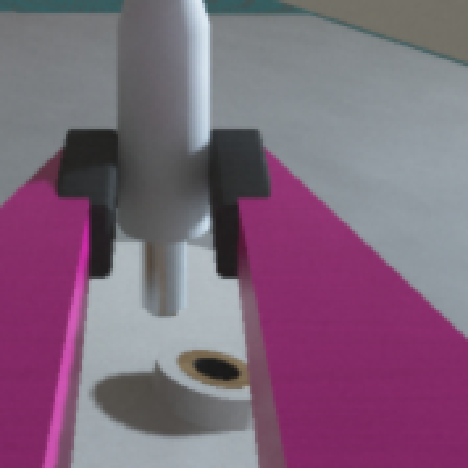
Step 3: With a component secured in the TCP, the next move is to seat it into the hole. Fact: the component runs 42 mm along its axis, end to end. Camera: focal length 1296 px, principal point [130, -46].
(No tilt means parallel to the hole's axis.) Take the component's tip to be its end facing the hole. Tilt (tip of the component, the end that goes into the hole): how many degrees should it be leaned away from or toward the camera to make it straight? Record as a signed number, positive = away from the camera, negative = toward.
-5.7°

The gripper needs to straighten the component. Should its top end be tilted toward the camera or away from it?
away

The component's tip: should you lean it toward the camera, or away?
toward

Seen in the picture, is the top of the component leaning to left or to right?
left

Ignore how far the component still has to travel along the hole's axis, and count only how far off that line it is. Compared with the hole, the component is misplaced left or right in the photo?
Left

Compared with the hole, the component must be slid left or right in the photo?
Right

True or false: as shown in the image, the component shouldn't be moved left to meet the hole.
True

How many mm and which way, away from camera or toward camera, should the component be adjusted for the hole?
6.0 mm away from the camera.
